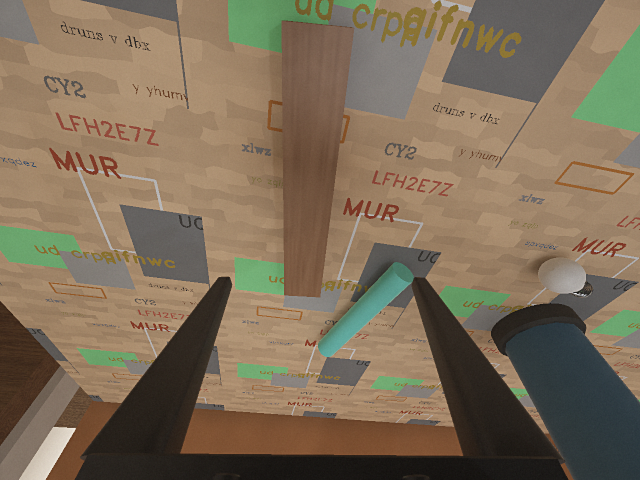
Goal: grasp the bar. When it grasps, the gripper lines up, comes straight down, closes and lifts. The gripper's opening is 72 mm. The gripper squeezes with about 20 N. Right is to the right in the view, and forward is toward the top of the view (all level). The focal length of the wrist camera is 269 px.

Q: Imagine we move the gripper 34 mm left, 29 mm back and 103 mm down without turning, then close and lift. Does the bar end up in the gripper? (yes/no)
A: no
